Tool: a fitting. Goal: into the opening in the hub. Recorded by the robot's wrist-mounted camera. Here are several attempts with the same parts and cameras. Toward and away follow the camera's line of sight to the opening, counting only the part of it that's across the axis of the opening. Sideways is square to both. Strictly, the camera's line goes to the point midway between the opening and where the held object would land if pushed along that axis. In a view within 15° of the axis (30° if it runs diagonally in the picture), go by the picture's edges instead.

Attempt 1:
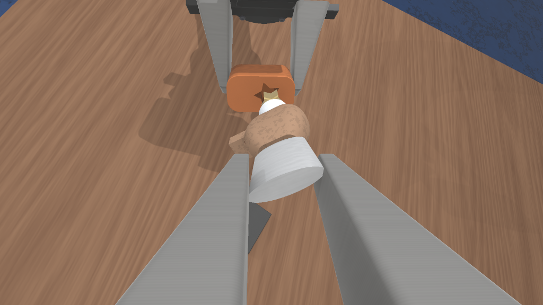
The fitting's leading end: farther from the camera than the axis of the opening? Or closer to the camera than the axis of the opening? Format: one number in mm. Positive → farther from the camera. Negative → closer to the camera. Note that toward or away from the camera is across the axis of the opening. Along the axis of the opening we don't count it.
1.4
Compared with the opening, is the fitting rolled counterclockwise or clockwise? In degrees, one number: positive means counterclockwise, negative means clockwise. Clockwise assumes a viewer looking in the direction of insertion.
29
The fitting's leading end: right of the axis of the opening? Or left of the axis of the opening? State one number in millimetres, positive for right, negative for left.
2.5
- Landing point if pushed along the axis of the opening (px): (271, 96)
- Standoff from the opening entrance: 3.9 mm

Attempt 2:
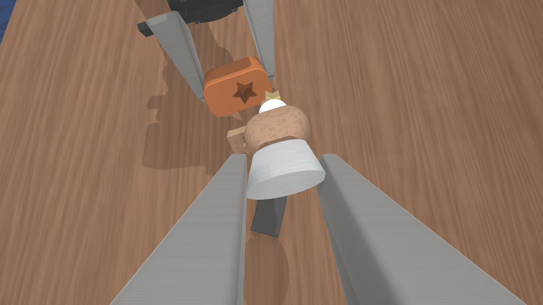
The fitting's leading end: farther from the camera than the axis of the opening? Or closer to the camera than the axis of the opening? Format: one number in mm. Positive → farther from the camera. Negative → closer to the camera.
6.5
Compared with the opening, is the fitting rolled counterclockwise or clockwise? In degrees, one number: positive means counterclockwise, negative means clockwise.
2
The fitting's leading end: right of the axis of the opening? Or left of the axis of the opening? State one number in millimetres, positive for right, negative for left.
15.8
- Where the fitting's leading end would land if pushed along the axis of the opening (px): (268, 91)
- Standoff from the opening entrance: 12.0 mm

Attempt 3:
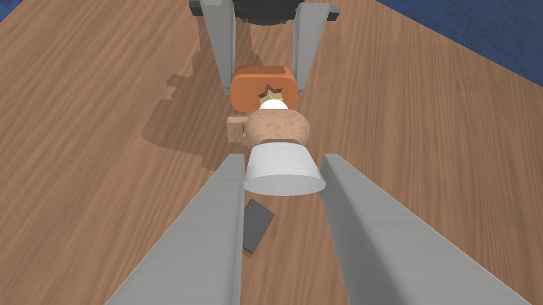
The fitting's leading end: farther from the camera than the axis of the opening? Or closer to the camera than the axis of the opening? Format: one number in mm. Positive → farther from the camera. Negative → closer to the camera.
0.0
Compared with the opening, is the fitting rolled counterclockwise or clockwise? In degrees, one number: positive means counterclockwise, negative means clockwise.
0
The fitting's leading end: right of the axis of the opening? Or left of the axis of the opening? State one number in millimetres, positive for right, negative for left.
0.0
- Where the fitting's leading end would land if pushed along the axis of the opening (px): (271, 96)
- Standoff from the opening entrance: 5.5 mm

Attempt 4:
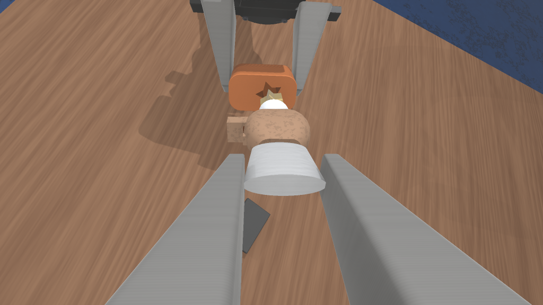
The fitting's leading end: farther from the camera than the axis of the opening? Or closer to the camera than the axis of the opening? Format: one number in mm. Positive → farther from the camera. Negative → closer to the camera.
1.6
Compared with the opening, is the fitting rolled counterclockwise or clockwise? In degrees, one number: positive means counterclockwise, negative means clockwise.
1
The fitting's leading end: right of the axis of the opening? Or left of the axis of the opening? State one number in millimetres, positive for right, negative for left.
1.2
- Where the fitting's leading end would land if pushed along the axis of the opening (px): (271, 96)
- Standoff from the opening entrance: 4.6 mm

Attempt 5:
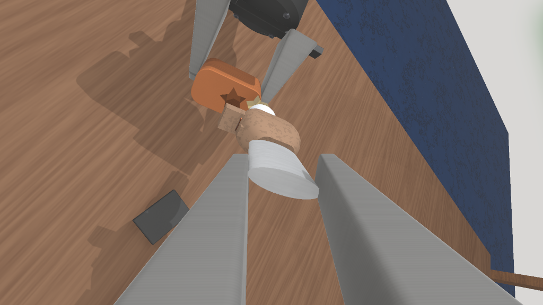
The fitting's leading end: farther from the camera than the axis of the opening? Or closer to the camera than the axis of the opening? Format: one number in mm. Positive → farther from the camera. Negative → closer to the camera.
0.1
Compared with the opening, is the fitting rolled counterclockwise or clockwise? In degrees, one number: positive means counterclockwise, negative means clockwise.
-1
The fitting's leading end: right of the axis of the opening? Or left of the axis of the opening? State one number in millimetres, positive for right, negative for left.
17.0
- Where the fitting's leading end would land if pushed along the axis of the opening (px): (256, 103)
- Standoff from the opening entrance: 3.1 mm

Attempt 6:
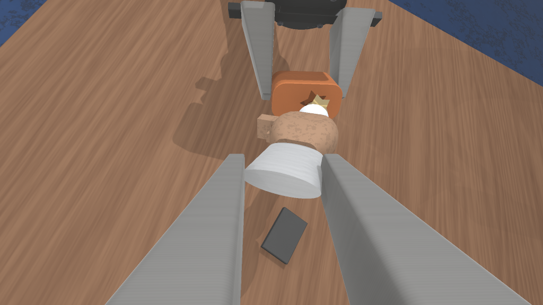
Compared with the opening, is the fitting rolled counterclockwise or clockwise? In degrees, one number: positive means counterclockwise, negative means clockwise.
3
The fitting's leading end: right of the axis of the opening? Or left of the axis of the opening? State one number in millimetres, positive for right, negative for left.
3.0
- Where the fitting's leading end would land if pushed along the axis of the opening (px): (318, 103)
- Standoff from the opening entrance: 3.0 mm

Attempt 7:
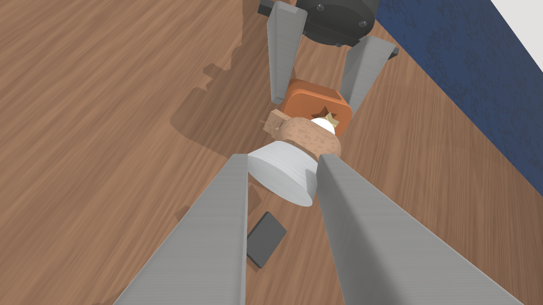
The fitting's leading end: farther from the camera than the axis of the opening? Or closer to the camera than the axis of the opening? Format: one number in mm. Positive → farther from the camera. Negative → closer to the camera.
1.6
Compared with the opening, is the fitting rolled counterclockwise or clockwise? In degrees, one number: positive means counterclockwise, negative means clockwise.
-5
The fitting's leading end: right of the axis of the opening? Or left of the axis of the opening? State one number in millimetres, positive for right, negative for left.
1.5
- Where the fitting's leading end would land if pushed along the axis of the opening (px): (326, 119)
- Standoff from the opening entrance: 4.9 mm

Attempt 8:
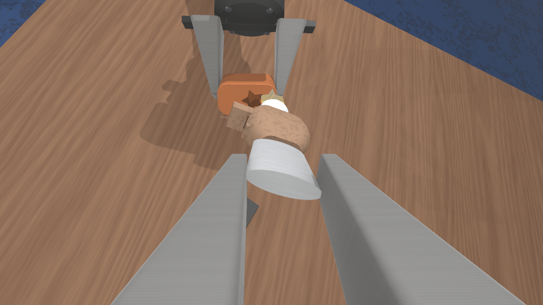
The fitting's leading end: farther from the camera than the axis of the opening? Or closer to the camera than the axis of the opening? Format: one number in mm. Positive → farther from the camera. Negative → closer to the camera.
-11.2
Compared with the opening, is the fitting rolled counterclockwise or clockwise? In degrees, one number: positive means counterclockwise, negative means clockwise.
-21
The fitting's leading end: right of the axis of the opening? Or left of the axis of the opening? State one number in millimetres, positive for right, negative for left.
14.0
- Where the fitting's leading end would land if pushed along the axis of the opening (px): (269, 86)
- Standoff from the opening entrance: 27.4 mm
